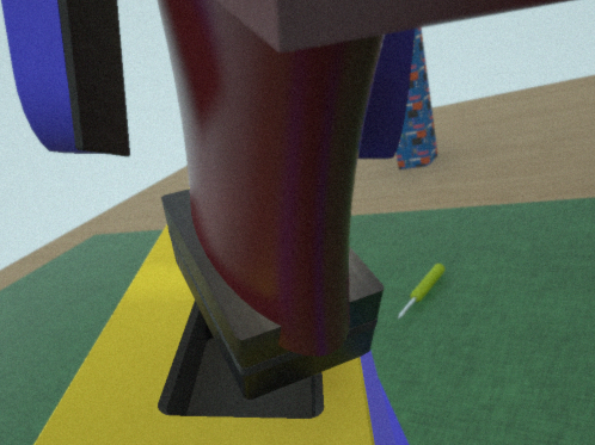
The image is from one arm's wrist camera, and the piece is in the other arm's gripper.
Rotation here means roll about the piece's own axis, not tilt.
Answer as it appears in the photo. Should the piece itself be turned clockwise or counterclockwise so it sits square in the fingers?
Clockwise
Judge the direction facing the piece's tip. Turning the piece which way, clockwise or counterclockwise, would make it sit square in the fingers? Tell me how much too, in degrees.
Counterclockwise, 27°
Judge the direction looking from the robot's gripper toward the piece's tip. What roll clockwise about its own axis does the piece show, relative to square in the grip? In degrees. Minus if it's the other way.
-27
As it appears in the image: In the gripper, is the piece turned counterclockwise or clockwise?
Counterclockwise
